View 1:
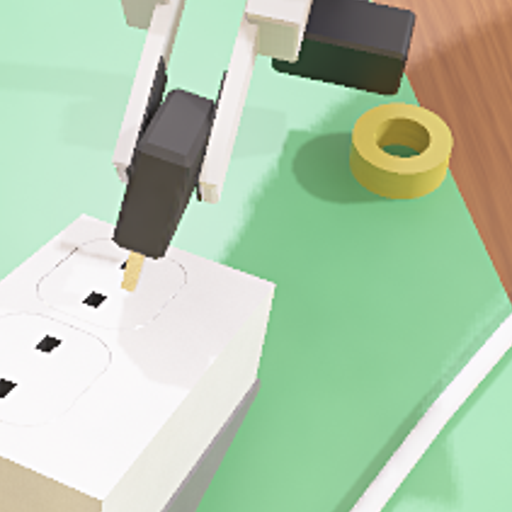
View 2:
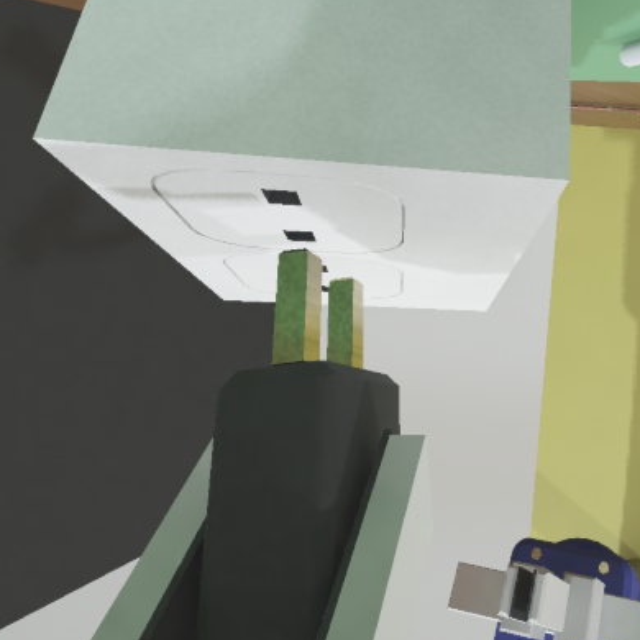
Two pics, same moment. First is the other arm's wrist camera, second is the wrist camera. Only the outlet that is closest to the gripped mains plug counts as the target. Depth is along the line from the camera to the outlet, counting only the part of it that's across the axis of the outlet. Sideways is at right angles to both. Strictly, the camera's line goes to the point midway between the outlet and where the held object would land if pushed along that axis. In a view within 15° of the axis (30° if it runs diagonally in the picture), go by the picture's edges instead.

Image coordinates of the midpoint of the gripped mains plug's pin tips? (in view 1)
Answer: (139, 264)
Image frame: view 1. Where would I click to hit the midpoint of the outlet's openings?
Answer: (113, 282)
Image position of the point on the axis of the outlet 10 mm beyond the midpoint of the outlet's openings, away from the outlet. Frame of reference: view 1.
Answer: (117, 252)
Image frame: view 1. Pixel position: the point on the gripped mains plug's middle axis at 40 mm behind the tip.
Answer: (174, 145)
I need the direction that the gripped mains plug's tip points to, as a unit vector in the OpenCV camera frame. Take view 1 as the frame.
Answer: [-0.25, 0.79, 0.55]
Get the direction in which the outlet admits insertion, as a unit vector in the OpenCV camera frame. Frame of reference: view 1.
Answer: [-0.14, 0.85, 0.51]
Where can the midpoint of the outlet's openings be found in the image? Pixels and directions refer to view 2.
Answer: (291, 218)
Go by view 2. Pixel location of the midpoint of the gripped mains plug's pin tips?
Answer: (326, 268)
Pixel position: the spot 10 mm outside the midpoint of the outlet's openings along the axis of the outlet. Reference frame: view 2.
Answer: (279, 282)
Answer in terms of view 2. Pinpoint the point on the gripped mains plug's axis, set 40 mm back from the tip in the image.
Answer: (316, 578)
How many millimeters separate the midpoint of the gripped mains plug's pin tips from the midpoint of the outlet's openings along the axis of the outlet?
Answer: 7.8 mm
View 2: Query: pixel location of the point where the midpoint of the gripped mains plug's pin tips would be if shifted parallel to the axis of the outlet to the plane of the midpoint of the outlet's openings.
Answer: (334, 218)
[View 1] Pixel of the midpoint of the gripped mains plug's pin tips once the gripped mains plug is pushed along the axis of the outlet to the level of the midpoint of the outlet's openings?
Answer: (136, 287)
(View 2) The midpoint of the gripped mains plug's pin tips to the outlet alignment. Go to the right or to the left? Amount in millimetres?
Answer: Left, 6.3 mm
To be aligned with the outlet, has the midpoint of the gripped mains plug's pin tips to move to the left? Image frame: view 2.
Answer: Yes
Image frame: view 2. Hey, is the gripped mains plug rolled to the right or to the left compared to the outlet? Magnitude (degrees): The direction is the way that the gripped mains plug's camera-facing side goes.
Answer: Left, 13 deg
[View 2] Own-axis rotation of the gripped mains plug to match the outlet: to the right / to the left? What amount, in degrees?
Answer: Right, 13 deg
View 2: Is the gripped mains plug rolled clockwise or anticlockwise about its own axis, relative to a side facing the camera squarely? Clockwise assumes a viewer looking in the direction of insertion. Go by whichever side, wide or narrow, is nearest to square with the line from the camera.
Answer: Anticlockwise
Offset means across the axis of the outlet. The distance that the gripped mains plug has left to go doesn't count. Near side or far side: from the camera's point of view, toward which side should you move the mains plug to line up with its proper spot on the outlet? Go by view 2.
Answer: Far side
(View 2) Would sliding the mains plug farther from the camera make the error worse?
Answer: No
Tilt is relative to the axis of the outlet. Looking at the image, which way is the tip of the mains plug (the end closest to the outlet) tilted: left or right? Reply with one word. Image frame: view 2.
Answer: left
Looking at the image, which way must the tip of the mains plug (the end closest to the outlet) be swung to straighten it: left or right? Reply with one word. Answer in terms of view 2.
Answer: right
